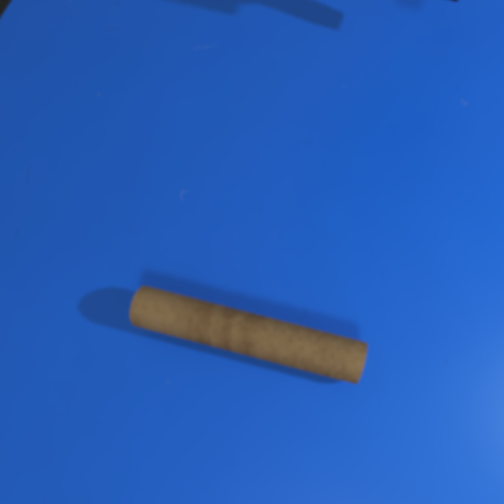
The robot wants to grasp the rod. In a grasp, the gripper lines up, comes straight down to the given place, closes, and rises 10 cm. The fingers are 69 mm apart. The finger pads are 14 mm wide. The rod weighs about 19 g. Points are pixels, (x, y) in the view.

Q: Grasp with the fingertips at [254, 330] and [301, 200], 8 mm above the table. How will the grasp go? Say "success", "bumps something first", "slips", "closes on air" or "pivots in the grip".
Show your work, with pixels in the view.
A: Way in: a finger hits the rod at [235, 327].
Answer: bumps something first
